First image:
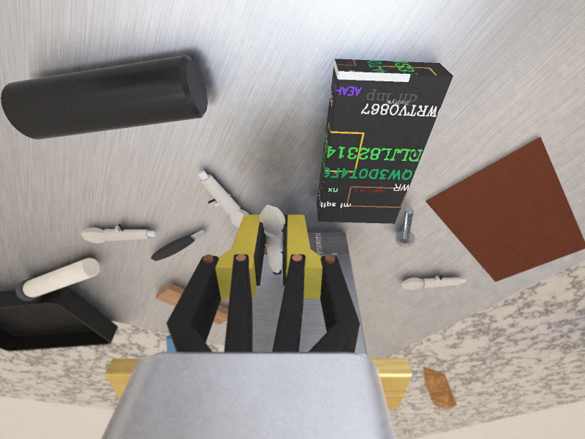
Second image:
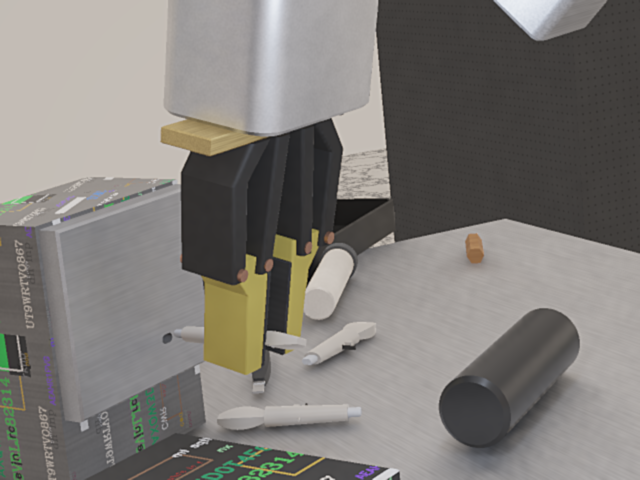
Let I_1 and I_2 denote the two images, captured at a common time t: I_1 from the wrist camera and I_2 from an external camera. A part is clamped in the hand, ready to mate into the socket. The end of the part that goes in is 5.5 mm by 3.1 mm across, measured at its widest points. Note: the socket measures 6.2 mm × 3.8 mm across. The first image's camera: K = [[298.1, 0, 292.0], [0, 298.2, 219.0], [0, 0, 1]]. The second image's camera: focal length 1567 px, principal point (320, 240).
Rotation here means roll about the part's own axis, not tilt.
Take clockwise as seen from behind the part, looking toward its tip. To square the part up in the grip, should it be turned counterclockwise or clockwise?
Counterclockwise

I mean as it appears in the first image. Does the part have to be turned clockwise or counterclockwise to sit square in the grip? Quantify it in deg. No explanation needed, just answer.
25 degrees counterclockwise

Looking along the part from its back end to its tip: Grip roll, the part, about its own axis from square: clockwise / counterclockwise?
Clockwise
